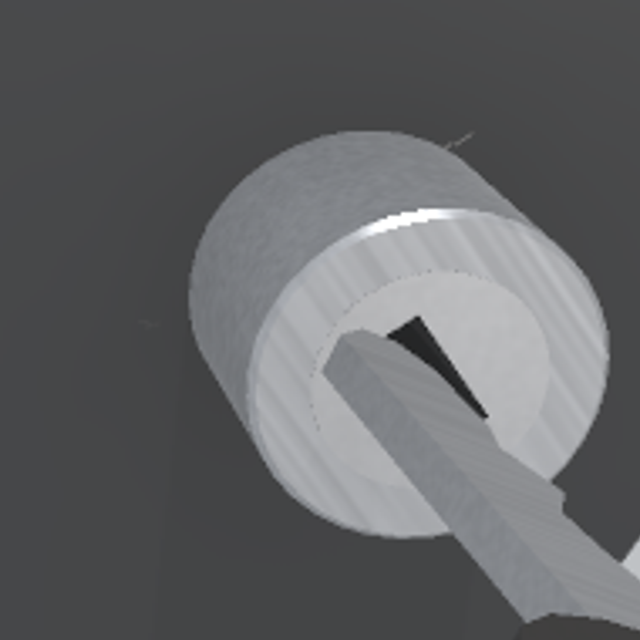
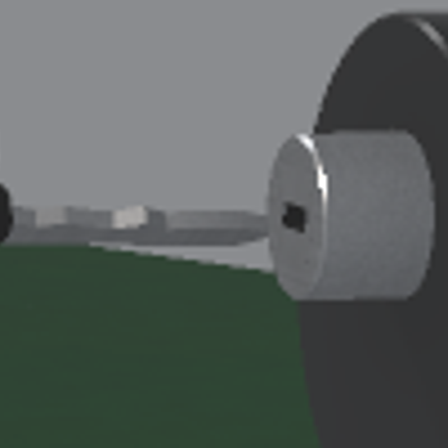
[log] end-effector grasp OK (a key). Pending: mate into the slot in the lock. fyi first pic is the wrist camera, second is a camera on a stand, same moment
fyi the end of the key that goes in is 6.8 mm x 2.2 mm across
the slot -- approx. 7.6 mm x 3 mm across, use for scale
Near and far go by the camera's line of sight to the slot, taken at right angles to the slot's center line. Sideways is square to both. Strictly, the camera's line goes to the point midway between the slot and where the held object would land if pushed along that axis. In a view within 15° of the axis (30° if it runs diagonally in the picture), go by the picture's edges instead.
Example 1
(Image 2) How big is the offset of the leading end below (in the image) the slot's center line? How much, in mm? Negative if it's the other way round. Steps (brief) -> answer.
Leading end at (264, 227), slot at (294, 217)
Gap along the axis ≈ 2.0 mm
Pushed straight in, it lands at (280, 227)
Its miss has a component of 9.6 px toward the bottom of the picture
Scale that way ≈ 8.5 px/mm
Offset = 9.6 / 8.5 = 1.1 mm
Final answer: 1.1

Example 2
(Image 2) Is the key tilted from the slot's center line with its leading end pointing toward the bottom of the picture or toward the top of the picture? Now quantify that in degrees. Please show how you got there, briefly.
Leading end at (264, 227)
30 mm back along its center line: (24, 223)
If it were straight, that would be at (24, 233)
The difference has a component of 9.7 px toward the top of the picture
At about 8.58 px/mm, that's 9.7 / 8.58 = 1.1 mm
Its tail end leans asin(1.1 / 30) = 2° that way, so its leading end points toward the bottom of the picture
Final answer: down, 2°

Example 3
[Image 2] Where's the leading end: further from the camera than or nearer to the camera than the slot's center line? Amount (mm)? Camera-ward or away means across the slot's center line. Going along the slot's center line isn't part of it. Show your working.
Image 2: leading end at (264, 227), slot at (294, 217)
Image 1: leading end at (369, 353), slot at (429, 381)
Let g be the gap along the axis, d the offset away from image 2's camera, and s the offset downward in image 2
s ≈ 1.1 mm
In image 2 it looks 3.5 mm out along the axis: 0.93 g + 0.36 d = 3.5
In image 1 it looks -2.9 mm out along the axis: 0.52 g - 0.85 d + 0.07 s = -2.9
Solving: g = 1.9 mm, d = 4.7 mm
Final answer: further, 4.7 mm

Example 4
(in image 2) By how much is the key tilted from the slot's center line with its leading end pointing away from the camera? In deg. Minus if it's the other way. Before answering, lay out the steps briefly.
If it were straight, the key would be seen about 69° from end-on
It's seen about 70° from end-on
Its tail end leans 70 - 69 = 1° further from the camera, so its leading end points nearer to the camera
Final answer: -1

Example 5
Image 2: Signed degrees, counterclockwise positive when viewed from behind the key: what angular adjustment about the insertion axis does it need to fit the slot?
-31

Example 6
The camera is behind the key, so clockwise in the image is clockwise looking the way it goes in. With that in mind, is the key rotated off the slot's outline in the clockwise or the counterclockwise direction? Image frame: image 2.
It's rotated off in the counterclockwise direction.

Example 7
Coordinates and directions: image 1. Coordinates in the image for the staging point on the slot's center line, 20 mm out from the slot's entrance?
(584, 571)

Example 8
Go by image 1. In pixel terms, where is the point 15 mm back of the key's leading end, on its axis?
(482, 479)

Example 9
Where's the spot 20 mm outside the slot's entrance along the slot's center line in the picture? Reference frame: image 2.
(134, 220)

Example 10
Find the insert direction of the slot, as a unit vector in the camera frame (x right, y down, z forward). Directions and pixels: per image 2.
[0.96, -0.05, 0.26]

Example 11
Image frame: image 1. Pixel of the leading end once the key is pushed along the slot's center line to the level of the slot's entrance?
(357, 338)

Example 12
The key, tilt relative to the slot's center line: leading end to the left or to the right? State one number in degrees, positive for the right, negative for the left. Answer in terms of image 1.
-2

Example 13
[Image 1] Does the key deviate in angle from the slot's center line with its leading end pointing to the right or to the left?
left
